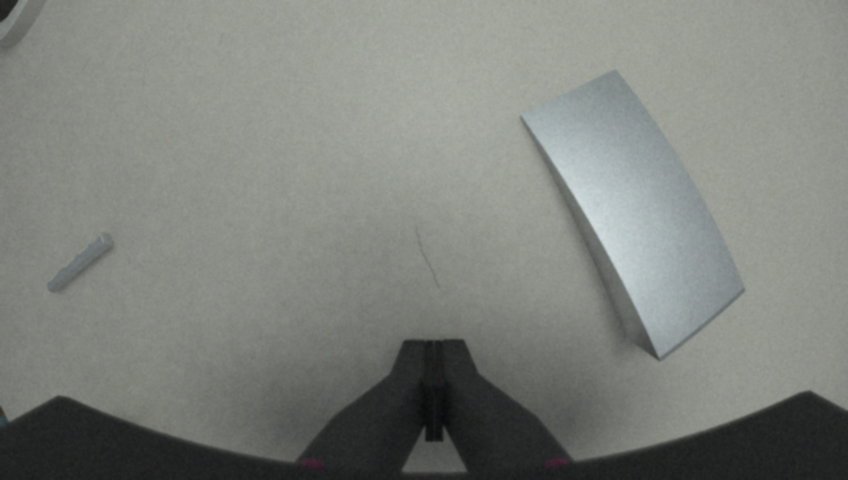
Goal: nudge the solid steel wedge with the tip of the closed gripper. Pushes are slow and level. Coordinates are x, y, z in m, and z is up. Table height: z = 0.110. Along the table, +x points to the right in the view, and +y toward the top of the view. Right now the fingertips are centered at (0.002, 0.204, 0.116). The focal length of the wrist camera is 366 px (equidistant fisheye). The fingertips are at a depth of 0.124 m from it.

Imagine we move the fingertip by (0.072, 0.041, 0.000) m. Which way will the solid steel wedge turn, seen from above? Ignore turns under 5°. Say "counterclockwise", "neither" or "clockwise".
neither

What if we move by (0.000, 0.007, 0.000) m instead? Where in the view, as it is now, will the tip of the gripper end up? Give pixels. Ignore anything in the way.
(434, 347)
